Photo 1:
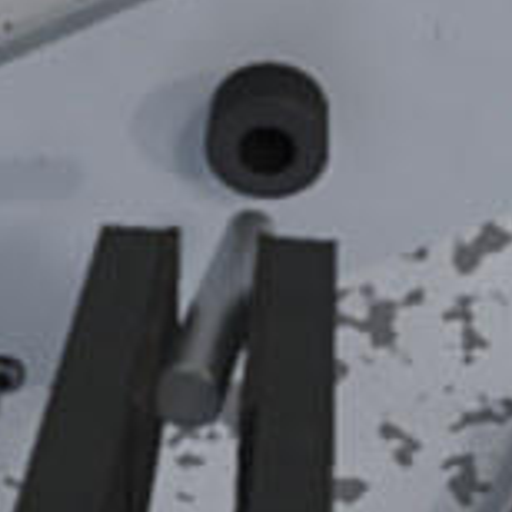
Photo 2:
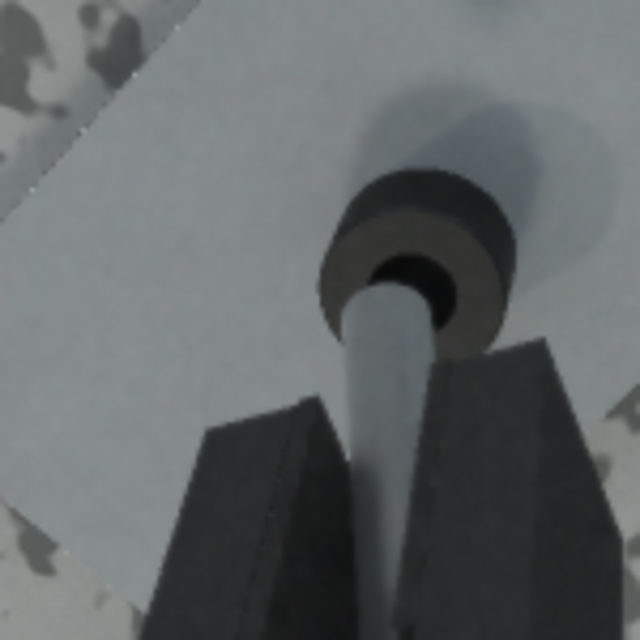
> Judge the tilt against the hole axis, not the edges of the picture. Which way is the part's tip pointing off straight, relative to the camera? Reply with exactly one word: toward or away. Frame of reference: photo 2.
toward
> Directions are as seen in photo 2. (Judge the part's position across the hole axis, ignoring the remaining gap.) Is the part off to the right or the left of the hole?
It's off to the left.
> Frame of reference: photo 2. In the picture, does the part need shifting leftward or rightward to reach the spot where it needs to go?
It needs shifting rightward.
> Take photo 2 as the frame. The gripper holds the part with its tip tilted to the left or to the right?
The tip is tilted to the left.
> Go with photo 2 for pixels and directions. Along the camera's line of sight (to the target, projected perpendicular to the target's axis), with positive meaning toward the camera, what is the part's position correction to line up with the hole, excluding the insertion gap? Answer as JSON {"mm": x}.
{"mm": -3.8}
